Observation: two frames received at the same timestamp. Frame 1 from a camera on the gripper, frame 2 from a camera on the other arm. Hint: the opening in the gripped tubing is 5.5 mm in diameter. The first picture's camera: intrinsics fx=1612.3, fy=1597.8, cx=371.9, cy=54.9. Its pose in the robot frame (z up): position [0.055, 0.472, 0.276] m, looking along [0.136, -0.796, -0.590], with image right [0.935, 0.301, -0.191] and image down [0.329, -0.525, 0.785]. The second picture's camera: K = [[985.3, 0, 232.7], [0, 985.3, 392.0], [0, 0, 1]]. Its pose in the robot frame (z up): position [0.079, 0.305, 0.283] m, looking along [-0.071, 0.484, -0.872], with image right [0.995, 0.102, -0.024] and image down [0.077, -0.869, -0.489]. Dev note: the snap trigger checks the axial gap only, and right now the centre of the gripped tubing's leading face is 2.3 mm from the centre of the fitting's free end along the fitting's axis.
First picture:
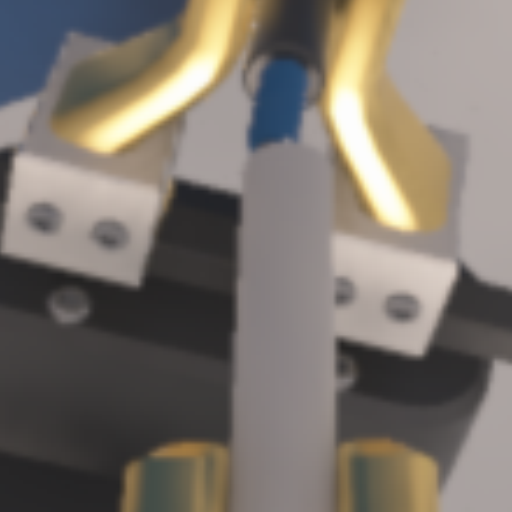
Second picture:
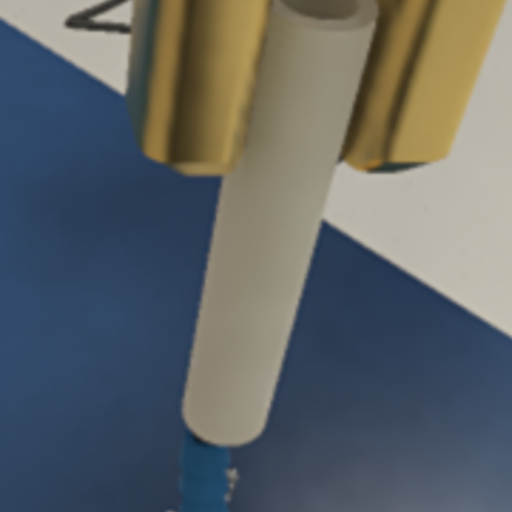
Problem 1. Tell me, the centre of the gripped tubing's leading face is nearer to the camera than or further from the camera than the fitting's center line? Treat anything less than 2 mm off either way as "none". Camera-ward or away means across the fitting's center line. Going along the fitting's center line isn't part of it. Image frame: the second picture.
none

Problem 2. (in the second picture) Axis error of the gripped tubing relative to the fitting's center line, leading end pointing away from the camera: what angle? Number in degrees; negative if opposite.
14

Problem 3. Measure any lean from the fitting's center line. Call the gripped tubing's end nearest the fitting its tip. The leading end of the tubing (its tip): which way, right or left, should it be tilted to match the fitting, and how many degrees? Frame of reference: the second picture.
Right, 7°

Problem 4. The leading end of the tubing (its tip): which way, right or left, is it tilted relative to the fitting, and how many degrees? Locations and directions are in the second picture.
Left, 7°

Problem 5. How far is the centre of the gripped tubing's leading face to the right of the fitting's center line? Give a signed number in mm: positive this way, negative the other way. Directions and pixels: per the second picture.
1.8
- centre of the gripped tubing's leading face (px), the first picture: [288, 169]
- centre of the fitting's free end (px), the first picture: [270, 153]
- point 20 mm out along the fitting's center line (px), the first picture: [246, 284]
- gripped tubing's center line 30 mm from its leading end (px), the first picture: [283, 458]
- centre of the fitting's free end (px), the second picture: [204, 434]
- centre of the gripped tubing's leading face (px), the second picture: [223, 414]
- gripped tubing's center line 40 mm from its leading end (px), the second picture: [311, 27]
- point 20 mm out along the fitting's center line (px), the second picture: [206, 248]
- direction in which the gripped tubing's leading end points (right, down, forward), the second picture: [-0.15, 0.65, 0.74]
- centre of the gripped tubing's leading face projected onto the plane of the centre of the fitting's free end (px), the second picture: [223, 433]
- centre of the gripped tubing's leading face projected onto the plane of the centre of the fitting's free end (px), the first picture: [290, 156]

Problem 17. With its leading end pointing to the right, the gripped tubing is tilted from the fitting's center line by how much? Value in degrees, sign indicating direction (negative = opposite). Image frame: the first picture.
-6

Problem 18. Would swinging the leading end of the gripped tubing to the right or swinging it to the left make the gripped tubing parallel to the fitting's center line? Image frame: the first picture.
right
